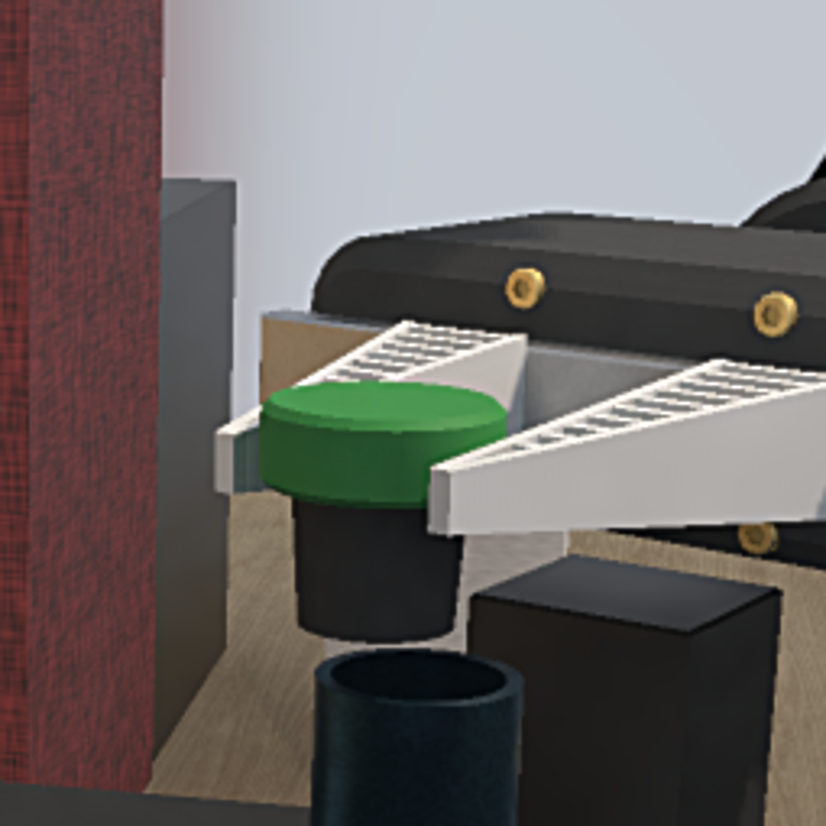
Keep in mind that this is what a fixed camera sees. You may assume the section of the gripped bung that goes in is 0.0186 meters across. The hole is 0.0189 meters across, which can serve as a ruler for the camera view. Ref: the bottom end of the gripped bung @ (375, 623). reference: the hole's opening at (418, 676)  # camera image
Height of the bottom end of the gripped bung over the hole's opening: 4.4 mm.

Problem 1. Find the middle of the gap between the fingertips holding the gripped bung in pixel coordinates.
(327, 481)

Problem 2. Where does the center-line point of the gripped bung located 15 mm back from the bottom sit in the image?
(380, 488)

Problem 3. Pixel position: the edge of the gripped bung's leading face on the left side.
(297, 620)

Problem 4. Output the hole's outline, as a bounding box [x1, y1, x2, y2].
[330, 651, 507, 701]

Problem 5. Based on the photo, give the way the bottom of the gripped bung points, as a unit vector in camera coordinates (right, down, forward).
[0.00, 0.97, 0.26]

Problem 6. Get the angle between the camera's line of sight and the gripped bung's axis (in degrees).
75.1

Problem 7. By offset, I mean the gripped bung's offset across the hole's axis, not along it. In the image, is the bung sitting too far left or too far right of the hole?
Left

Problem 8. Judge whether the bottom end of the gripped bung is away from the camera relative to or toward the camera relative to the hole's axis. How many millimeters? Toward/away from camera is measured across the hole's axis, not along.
4.5 mm away

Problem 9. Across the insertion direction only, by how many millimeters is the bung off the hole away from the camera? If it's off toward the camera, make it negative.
+4.5 mm

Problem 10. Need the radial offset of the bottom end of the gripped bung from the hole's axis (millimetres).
6.6
